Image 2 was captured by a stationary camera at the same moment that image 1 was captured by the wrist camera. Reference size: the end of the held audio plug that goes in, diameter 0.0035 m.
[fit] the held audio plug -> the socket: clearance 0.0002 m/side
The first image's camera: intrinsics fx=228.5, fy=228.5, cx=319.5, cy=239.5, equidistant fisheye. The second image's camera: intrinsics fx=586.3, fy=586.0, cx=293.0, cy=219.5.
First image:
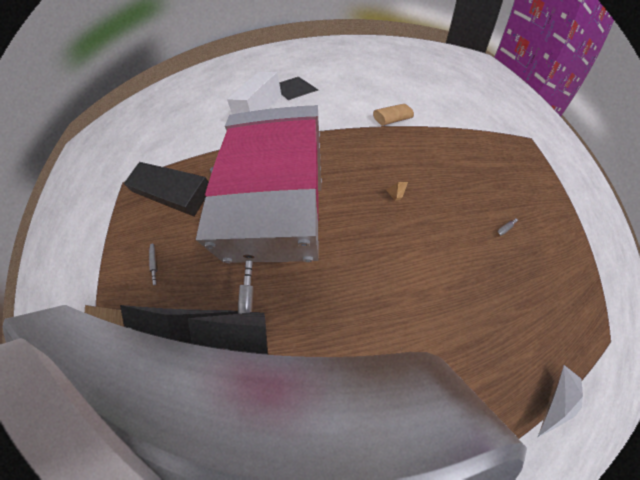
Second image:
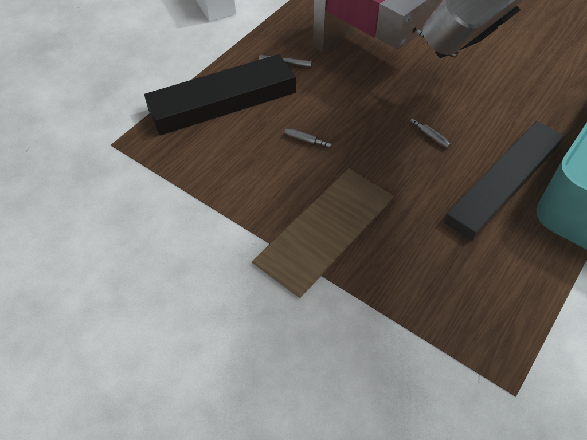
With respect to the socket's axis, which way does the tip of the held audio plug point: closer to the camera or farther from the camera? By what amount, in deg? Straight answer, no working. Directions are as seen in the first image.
Closer, 3°
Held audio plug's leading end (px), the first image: (249, 260)
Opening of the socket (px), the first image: (248, 256)
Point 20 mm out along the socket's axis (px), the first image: (245, 293)
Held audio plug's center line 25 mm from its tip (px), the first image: (245, 307)
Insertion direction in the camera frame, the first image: [-0.02, -0.91, 0.41]
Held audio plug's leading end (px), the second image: (416, 31)
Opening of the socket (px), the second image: (414, 30)
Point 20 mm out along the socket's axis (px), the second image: (433, 40)
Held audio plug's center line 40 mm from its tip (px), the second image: (455, 54)
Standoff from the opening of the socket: 2.3 mm
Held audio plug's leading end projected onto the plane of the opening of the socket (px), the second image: (414, 29)
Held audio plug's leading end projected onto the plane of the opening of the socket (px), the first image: (249, 256)
